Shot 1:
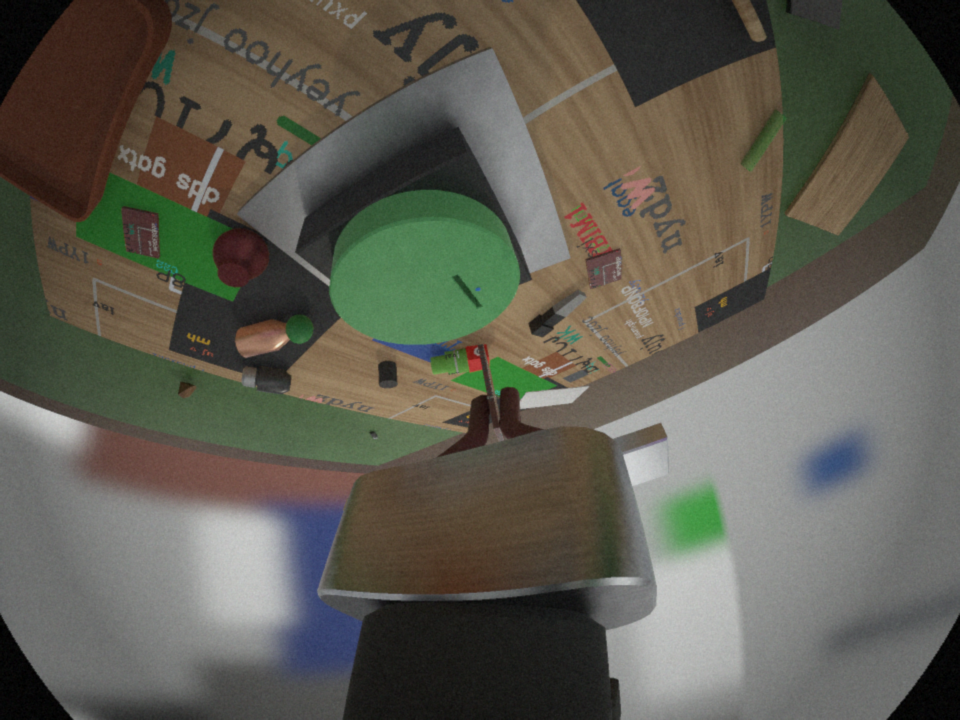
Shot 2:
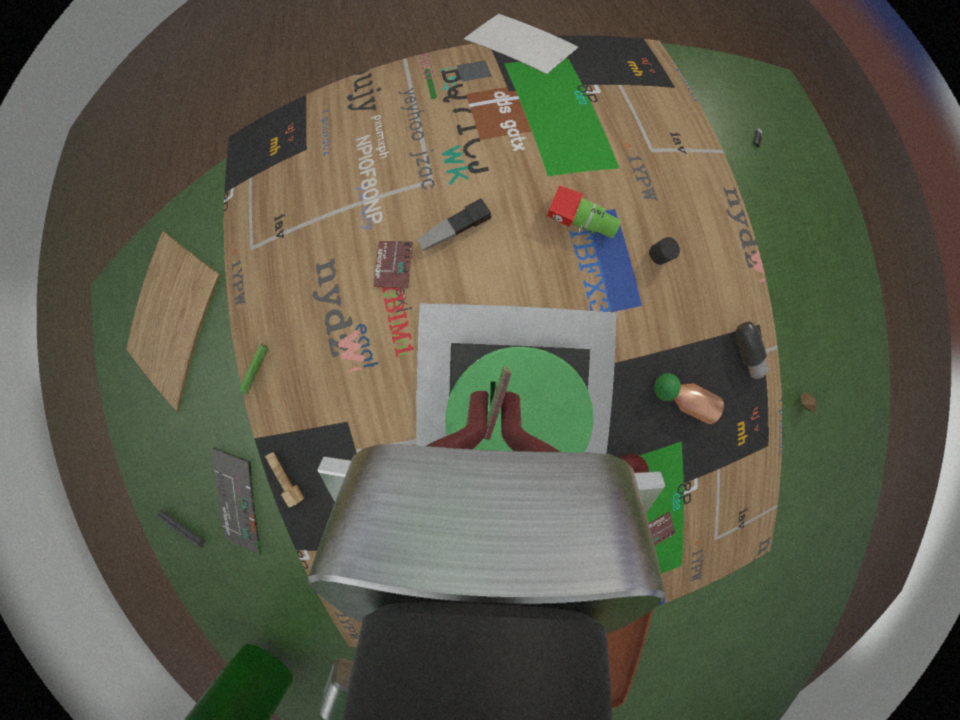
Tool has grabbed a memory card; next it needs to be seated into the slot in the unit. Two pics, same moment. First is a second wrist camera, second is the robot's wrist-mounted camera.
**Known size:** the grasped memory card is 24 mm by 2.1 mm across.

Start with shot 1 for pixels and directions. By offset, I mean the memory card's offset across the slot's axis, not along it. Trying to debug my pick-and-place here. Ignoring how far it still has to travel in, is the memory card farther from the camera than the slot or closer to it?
Farther

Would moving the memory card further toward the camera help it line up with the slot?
Yes

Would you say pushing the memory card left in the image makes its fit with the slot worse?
No

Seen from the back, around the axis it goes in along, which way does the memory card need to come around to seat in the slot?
Counterclockwise

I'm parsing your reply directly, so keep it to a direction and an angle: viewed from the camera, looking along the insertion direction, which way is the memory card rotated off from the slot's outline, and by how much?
clockwise 14.8°

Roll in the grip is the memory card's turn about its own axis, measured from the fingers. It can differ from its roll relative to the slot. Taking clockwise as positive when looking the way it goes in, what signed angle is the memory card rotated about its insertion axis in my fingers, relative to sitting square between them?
14.8°

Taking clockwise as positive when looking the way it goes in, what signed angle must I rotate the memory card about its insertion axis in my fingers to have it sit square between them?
-14.8°
